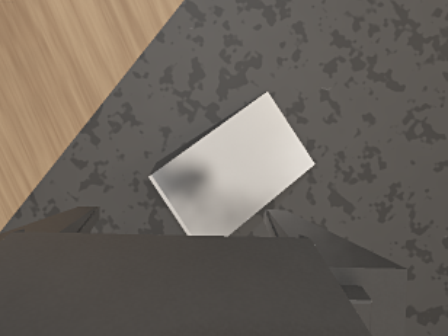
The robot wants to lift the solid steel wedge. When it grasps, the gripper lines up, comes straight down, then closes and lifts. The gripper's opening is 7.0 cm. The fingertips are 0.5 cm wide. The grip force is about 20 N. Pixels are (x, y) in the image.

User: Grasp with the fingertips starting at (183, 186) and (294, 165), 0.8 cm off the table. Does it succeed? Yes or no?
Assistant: No
